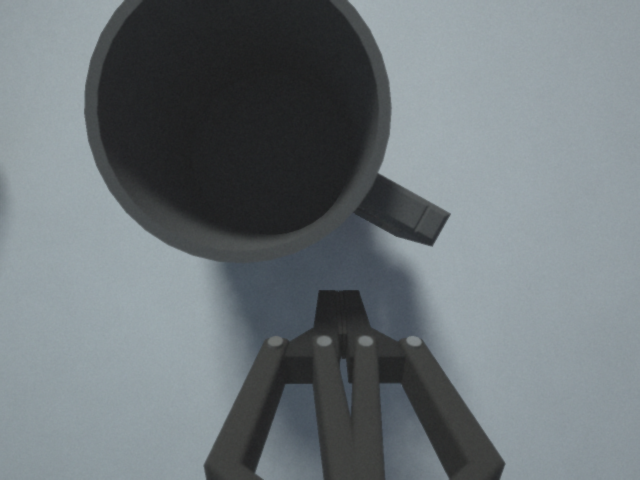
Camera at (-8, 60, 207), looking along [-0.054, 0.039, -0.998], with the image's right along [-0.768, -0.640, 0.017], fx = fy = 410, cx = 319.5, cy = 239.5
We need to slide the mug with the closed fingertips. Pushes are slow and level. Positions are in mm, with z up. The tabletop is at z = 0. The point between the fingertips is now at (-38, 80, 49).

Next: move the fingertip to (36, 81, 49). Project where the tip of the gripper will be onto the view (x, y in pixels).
(189, 182)

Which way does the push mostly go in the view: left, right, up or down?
left

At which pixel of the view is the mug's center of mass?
(275, 150)

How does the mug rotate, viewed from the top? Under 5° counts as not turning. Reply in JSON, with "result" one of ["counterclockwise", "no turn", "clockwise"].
{"result": "clockwise"}
